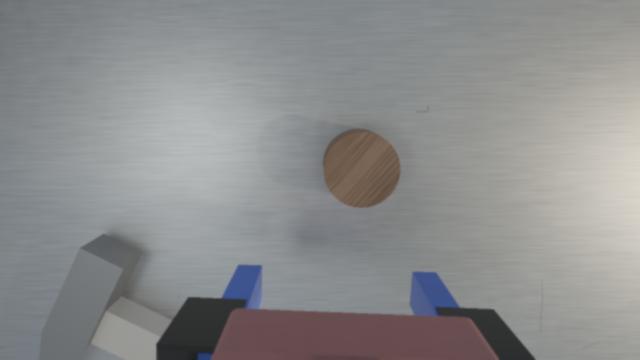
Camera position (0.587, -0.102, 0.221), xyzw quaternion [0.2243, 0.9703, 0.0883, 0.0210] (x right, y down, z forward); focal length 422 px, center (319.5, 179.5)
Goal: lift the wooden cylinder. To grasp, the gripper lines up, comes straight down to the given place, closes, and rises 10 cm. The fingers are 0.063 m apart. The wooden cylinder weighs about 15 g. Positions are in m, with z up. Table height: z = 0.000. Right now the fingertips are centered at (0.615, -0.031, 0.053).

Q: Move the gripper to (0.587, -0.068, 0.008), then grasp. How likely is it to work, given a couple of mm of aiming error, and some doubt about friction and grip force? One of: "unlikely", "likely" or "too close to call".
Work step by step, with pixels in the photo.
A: Open fingertips: (288, 161) and (411, 166)
Their height above the table: 0.008 m
Way in: clear.
The fingers overlap it by 0.017 m from their tips.
Width at the pads: 0.035 m
Once gripped, the pads press on it head-on.
Weight: about 15 g
Center of mass: (359, 166), 0.001 m horizontally from the middle of where it's gripped
The pads can hold that.
Answer: likely
